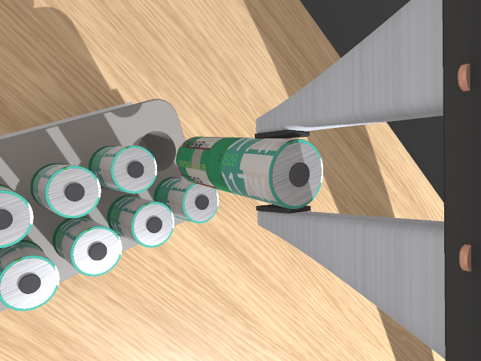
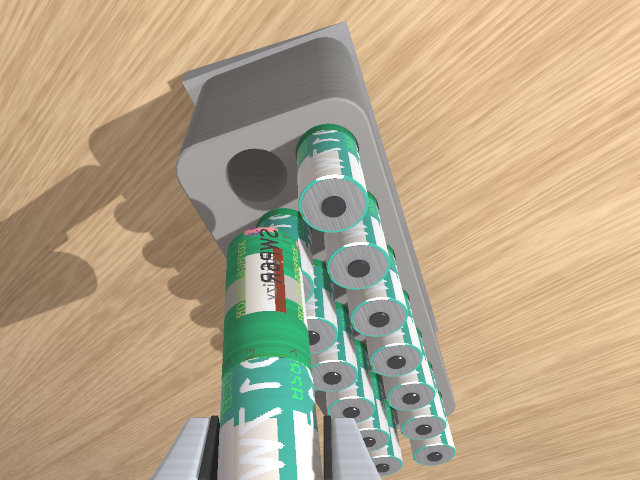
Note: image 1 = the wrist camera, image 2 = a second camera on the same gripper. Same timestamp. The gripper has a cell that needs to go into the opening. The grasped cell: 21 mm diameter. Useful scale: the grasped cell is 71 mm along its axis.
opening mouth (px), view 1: [157, 151]
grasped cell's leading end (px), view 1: [197, 159]
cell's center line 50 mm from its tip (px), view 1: [259, 169]
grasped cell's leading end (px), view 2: [263, 252]
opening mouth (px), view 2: [256, 176]
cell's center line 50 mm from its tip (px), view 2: [268, 415]
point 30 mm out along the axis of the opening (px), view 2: [251, 227]
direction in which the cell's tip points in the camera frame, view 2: [-0.10, -0.70, 0.71]
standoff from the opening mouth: 42 mm
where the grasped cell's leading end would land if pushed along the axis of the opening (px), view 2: [268, 175]
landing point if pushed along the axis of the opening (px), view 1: [157, 159]

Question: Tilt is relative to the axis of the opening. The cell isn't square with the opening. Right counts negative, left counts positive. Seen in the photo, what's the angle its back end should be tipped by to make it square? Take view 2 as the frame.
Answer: 4°

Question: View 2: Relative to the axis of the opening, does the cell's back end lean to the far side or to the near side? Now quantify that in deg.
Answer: far side, 5°

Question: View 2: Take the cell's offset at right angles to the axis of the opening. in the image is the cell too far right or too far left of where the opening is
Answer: too far right

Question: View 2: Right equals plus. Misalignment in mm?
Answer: 4 mm

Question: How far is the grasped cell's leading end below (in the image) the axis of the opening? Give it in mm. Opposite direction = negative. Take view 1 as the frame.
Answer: 4
